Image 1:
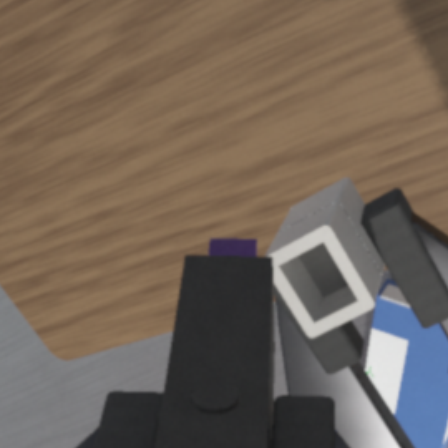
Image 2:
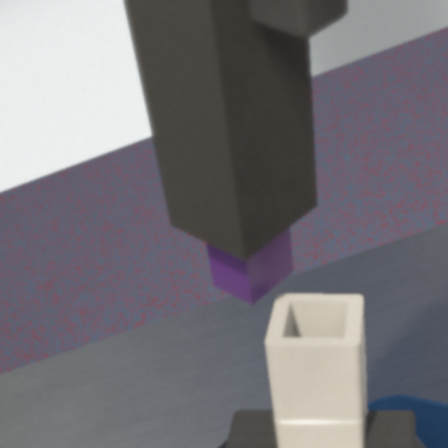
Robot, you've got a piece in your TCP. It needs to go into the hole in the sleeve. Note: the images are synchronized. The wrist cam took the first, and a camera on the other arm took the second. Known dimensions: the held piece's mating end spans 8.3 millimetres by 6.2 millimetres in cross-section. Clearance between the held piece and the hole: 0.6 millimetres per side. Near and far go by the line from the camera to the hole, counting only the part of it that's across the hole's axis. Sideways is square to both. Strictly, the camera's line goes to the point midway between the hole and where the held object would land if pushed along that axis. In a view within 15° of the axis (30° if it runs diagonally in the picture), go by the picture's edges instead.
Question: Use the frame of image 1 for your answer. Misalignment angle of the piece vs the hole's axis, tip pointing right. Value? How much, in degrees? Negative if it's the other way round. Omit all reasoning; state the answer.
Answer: -12
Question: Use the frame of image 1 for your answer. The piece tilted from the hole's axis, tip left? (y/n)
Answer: yes
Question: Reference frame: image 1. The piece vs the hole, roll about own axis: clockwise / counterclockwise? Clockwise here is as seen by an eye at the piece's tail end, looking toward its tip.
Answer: clockwise
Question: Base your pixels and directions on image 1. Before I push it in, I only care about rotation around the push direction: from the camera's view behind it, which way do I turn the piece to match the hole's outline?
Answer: Counterclockwise
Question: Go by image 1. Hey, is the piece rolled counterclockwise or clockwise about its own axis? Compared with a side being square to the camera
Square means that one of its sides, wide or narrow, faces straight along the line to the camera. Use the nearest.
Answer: counterclockwise
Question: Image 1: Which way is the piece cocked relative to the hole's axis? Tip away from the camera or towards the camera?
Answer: towards
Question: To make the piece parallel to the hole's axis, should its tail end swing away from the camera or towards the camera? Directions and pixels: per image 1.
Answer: towards
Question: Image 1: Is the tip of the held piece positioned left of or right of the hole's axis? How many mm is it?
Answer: 11.2 mm left
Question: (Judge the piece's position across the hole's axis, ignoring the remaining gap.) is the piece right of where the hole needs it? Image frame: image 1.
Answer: no
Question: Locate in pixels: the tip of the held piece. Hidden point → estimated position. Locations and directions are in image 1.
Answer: [235, 264]
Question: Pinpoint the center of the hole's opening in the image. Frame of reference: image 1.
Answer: [318, 283]
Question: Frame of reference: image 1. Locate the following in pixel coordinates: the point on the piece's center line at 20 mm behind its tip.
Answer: [228, 348]
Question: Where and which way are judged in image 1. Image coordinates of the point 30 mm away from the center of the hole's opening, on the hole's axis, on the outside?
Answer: [281, 378]
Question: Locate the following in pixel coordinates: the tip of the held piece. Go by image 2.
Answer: [254, 280]
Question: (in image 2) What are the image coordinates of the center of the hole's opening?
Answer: [316, 318]
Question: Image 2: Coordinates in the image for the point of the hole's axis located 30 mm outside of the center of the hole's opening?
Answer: [295, 49]
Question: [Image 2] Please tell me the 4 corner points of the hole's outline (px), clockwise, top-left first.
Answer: [290, 300], [348, 301], [344, 338], [282, 337]
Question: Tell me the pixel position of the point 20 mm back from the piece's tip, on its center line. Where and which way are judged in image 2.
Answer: [235, 134]
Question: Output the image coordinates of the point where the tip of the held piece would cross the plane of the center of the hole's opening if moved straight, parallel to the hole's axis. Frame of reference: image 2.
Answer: [255, 289]
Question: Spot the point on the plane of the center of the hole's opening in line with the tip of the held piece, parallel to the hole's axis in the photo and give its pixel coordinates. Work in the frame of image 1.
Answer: [237, 261]
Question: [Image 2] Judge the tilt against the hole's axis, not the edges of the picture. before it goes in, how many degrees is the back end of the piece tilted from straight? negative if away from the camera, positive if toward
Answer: +13°
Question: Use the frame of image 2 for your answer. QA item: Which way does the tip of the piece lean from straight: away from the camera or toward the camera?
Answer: The tip leans 13° away from the camera.
